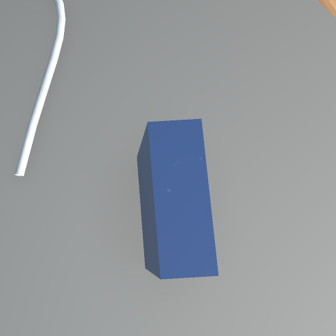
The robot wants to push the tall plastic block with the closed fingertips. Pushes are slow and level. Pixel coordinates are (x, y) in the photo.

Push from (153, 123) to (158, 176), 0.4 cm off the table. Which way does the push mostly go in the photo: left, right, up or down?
down

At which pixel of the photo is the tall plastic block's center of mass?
(169, 204)

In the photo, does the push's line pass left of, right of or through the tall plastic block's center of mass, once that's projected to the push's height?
Through it

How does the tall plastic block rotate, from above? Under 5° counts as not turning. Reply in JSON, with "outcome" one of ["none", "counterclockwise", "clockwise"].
{"outcome": "none"}
